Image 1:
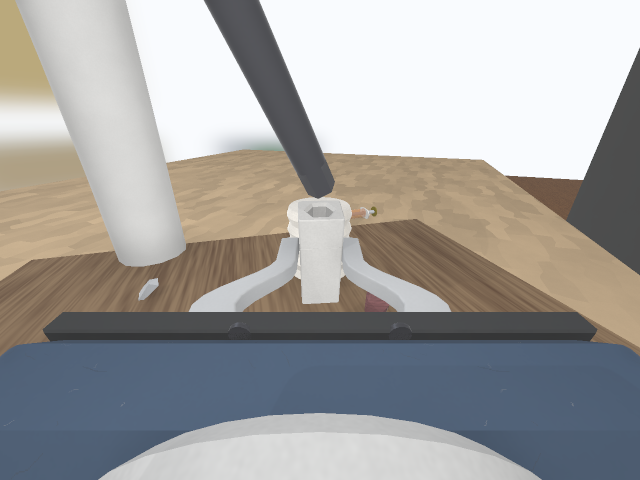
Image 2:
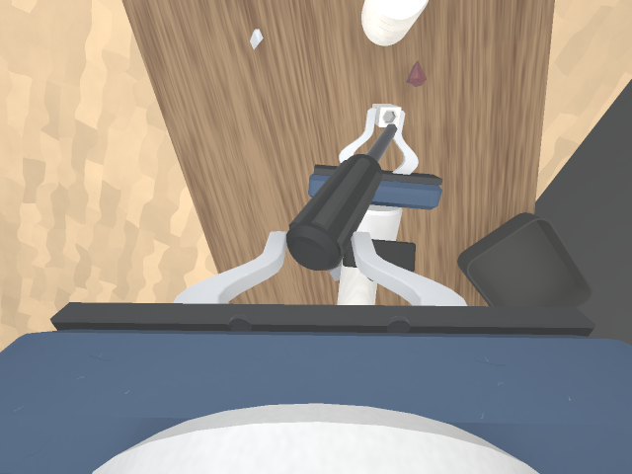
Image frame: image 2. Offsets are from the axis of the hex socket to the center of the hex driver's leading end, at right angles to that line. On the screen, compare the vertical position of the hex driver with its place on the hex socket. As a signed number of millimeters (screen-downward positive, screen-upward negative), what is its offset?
+7 mm
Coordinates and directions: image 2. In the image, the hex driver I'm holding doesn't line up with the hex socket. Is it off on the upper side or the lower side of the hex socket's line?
lower
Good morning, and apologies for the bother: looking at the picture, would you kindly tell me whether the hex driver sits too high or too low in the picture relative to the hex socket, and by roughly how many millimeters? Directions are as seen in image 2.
Too low, by 7 mm
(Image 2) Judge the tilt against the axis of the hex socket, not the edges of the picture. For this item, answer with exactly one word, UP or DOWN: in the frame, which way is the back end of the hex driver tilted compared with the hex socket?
DOWN
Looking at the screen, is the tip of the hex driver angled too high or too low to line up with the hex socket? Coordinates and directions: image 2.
Too high
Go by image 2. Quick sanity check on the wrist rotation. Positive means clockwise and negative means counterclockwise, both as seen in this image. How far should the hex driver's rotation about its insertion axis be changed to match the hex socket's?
8°
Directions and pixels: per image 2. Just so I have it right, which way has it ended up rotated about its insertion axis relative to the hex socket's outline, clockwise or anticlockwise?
Anticlockwise
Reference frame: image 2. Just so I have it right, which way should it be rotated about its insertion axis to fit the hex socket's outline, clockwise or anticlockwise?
Clockwise
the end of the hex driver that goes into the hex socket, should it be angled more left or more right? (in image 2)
left
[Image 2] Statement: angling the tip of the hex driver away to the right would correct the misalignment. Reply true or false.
false
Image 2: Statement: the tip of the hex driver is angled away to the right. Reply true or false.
true
